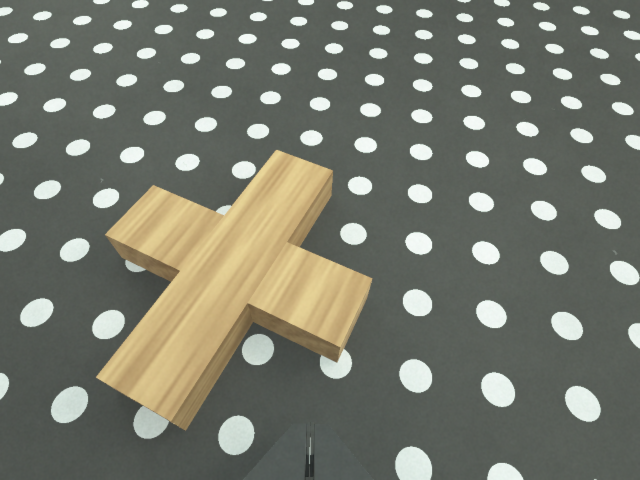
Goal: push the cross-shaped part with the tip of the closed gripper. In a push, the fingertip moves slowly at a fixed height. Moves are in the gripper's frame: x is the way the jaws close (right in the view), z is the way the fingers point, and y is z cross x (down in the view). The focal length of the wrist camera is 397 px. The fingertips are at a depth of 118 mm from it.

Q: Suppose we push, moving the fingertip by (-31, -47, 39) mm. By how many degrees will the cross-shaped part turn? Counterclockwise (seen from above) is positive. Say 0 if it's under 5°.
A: 0
